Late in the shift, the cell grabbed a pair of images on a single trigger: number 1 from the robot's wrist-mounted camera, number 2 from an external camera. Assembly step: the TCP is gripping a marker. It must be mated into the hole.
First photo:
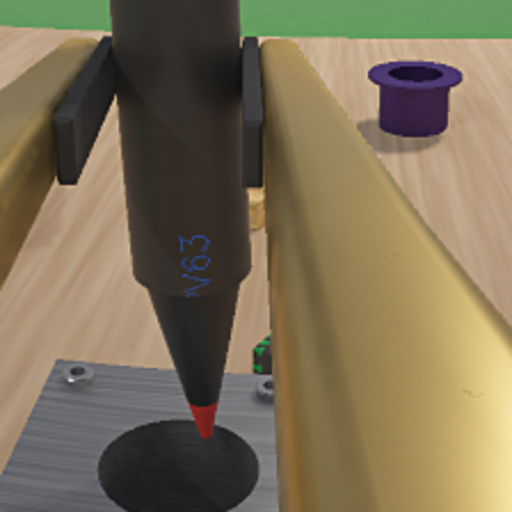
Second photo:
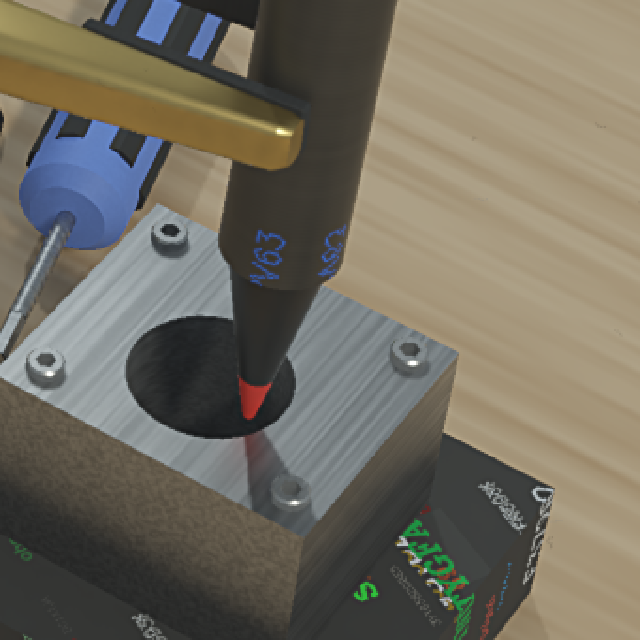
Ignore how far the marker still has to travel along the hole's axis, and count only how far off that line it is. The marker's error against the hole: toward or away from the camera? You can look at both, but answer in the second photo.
Toward
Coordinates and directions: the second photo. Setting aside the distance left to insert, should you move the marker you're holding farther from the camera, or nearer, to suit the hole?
Farther
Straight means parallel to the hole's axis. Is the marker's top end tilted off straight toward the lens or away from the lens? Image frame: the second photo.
Away from the lens, 2.0 degrees.
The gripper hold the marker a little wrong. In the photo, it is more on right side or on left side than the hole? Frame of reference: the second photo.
Right side
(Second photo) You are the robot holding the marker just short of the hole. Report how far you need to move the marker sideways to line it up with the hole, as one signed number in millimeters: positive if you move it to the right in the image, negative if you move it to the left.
-6 mm
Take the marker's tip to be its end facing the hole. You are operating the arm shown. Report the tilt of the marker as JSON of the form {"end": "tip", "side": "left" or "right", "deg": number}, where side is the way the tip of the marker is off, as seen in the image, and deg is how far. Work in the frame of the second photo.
{"end": "tip", "side": "left", "deg": 1.7}
